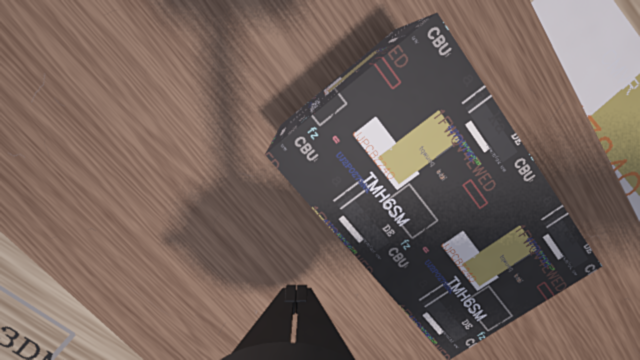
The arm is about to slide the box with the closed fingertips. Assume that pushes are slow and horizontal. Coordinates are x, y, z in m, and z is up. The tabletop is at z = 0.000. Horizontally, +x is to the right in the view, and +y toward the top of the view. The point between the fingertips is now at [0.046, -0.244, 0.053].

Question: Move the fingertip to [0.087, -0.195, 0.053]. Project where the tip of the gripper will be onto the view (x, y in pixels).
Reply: [380, 203]

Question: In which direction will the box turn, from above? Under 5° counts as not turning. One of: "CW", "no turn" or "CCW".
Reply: CW
